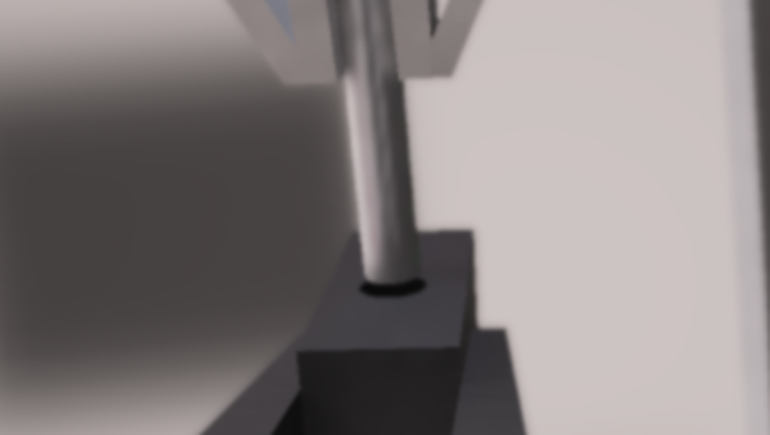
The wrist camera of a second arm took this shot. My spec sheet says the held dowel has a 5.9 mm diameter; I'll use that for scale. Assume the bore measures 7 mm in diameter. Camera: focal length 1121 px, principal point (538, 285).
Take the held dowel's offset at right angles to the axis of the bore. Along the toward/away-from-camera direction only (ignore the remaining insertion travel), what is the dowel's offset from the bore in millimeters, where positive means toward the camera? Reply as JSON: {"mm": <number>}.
{"mm": -1.9}
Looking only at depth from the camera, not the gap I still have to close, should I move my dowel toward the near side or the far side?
Toward the near side.
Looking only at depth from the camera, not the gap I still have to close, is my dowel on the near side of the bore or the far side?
It's on the far side.
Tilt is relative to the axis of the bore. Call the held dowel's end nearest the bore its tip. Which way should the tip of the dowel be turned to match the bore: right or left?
Left
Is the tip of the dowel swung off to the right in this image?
Yes.
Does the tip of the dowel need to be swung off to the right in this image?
No.
